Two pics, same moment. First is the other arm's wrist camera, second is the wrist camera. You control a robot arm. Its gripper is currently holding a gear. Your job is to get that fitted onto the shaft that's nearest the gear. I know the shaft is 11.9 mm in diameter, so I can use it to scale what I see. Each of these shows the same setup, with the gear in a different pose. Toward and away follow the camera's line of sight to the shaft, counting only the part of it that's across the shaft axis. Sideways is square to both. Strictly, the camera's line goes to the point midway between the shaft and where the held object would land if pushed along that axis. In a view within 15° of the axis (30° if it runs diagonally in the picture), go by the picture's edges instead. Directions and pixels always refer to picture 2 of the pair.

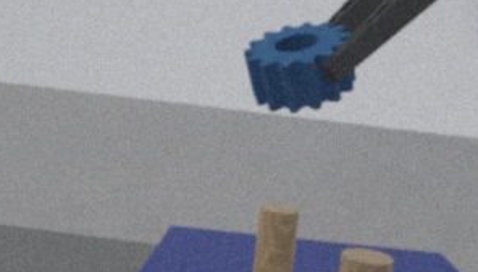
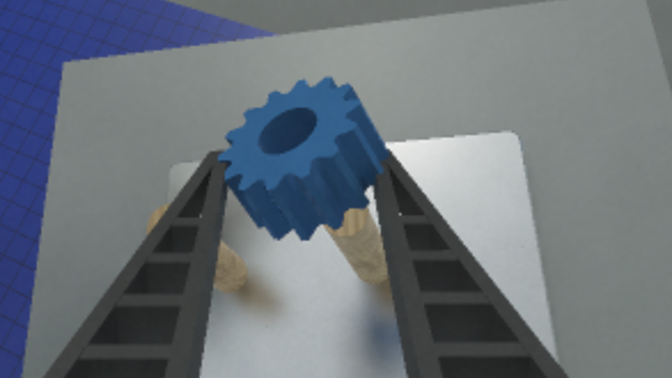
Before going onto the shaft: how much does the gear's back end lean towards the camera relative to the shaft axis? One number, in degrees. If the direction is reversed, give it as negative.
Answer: -31
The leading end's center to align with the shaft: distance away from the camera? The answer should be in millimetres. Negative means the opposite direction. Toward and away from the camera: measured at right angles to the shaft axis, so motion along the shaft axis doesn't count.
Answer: 4
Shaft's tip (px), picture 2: (343, 212)
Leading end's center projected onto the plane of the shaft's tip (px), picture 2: (347, 228)

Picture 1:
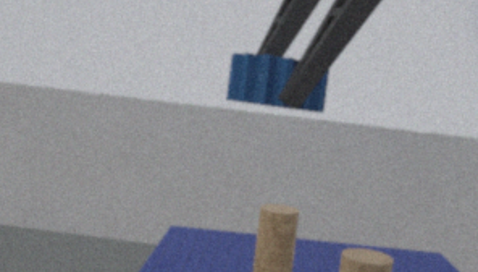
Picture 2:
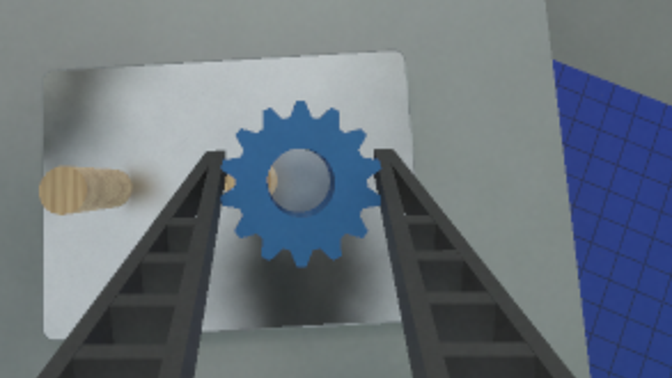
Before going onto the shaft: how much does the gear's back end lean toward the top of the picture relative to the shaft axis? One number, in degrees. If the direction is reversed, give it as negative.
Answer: -2
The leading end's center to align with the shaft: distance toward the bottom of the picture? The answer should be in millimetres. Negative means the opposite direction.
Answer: 0
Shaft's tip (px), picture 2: (247, 179)
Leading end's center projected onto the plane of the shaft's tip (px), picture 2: (298, 180)

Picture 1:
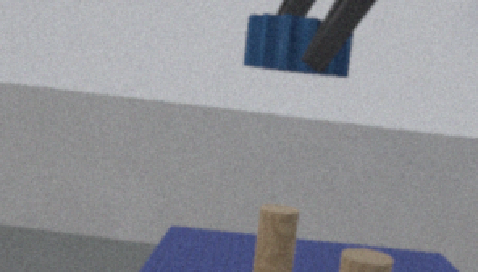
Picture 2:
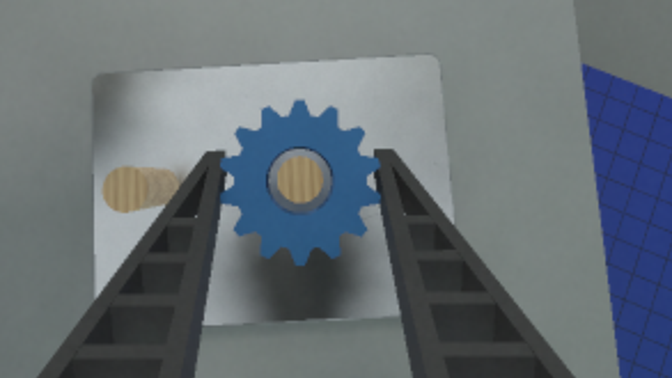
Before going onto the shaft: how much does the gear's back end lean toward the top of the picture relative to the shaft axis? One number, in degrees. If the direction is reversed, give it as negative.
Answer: 0
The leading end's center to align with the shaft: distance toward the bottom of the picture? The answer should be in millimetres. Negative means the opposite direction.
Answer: 0
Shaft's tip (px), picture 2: (299, 179)
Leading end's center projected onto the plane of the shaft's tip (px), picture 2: (299, 179)

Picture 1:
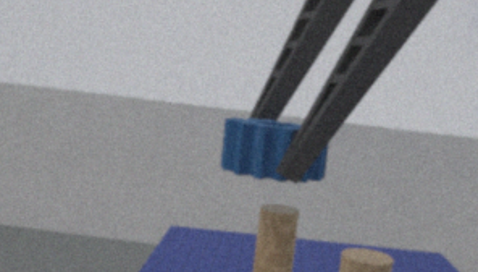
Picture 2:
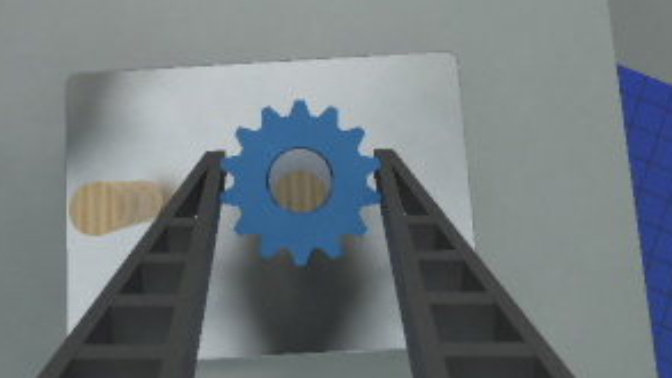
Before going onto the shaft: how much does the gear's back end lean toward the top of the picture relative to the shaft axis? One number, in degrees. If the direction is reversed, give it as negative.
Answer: 0
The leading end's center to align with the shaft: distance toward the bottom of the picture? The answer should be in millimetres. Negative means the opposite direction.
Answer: 4
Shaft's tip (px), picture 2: (299, 197)
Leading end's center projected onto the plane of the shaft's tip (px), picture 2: (299, 180)
